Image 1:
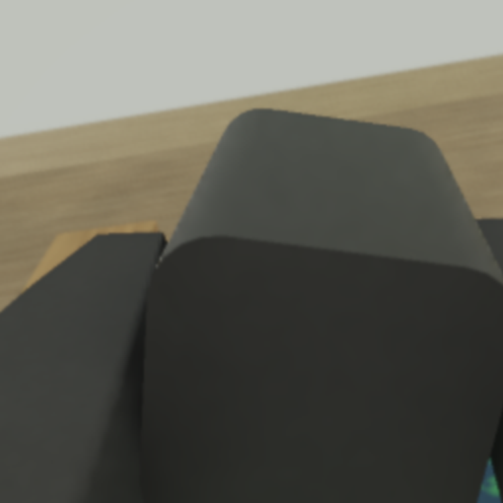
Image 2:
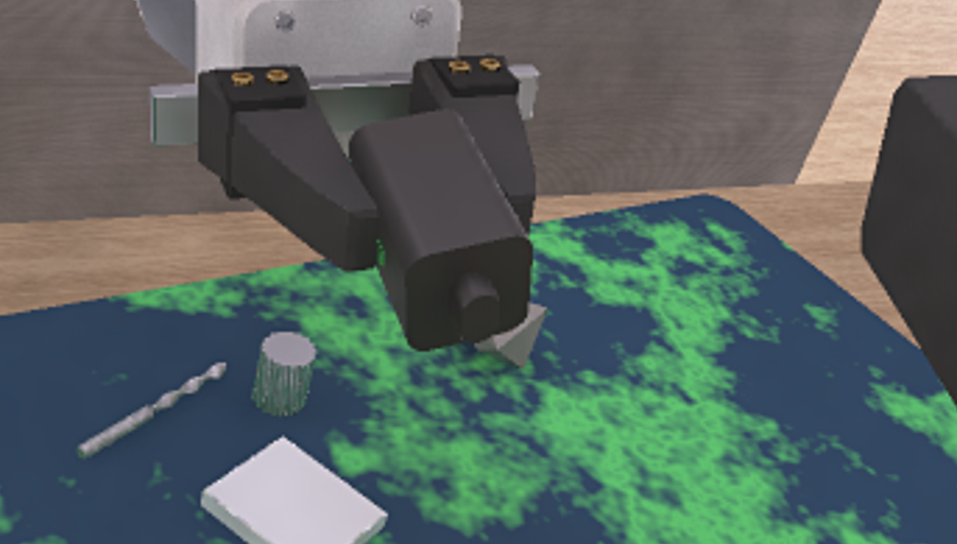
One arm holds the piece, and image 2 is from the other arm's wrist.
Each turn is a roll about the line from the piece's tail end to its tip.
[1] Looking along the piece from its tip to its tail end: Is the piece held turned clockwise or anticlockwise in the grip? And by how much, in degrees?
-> anticlockwise, 9.7°

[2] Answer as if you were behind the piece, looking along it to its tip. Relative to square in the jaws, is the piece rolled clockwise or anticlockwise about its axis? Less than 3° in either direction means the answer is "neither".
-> clockwise

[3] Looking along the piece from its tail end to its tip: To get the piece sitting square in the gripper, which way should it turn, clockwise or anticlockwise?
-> anticlockwise

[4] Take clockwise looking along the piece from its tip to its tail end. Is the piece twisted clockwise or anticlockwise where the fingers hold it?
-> anticlockwise
